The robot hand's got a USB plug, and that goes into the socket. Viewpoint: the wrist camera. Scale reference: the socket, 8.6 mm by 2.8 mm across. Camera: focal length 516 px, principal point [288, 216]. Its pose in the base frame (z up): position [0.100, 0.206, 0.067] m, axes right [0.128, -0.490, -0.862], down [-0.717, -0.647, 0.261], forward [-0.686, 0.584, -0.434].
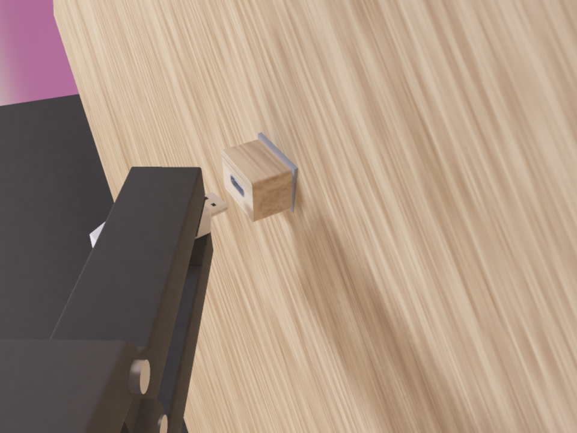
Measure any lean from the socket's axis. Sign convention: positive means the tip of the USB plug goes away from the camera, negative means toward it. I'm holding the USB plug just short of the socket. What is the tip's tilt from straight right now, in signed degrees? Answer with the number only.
11
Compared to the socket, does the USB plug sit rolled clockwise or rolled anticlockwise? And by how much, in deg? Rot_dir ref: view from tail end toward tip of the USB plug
0°
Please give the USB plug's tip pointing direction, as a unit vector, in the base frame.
[-0.02, 0.19, -0.98]
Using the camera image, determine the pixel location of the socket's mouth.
[237, 185]
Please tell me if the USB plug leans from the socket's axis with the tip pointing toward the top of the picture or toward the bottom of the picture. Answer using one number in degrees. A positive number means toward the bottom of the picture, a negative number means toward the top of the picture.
-4
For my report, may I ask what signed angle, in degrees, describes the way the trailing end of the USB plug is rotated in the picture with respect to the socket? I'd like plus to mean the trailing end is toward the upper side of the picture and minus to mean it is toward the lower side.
-4°
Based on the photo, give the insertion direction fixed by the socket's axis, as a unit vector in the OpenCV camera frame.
[0.87, -0.32, 0.39]
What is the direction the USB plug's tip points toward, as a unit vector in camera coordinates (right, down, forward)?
[0.75, -0.36, 0.55]
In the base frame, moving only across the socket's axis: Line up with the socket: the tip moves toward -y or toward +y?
+y
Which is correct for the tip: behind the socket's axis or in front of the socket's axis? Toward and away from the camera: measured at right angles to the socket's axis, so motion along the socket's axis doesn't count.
In front
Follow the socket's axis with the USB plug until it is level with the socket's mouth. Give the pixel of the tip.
[243, 192]
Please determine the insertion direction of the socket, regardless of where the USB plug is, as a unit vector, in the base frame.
[0.07, 0.01, -1.00]
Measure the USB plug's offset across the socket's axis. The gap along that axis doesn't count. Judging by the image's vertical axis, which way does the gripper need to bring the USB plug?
Up
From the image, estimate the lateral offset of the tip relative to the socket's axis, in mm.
4.3 mm
